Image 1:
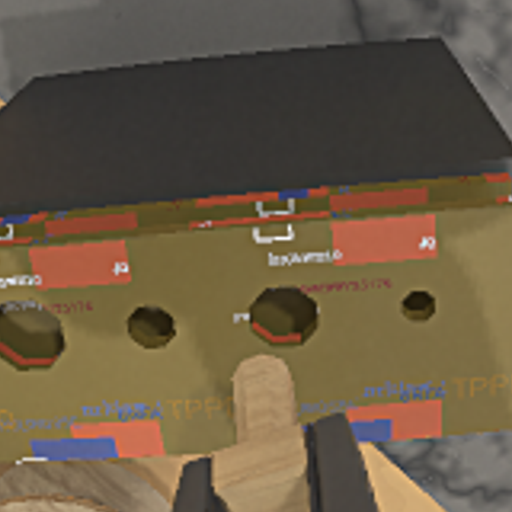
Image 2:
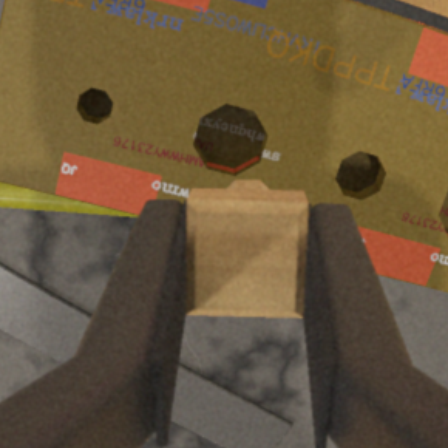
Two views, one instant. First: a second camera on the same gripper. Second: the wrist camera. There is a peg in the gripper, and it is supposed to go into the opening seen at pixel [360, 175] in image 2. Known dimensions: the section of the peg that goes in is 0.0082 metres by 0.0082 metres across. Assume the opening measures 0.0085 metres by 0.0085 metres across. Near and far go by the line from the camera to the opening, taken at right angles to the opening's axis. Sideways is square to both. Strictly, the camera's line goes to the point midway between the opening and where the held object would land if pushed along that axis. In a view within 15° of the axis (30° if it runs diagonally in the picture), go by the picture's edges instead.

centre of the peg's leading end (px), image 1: (261, 377)
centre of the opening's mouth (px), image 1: (151, 327)
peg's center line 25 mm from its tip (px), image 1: (275, 495)
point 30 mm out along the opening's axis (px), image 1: (122, 422)
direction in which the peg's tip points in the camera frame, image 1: [-0.09, -0.52, 0.85]
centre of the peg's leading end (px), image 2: (247, 208)
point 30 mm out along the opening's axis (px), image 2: (403, 242)
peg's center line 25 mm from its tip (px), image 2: (246, 254)
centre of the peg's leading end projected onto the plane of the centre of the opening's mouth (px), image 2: (239, 159)
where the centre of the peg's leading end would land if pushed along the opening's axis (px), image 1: (267, 303)
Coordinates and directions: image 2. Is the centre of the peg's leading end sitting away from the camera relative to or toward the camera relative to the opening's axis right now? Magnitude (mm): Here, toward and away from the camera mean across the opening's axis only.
toward, 11.0 mm
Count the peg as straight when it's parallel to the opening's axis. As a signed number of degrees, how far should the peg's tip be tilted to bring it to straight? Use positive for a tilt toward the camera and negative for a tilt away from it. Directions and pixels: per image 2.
+9.5°
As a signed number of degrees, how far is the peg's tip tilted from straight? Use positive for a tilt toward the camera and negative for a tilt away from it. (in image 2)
-9.5°
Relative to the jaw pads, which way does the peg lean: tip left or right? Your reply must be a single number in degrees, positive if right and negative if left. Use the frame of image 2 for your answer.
0.0
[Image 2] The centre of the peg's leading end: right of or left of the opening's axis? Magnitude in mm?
left, 18.2 mm
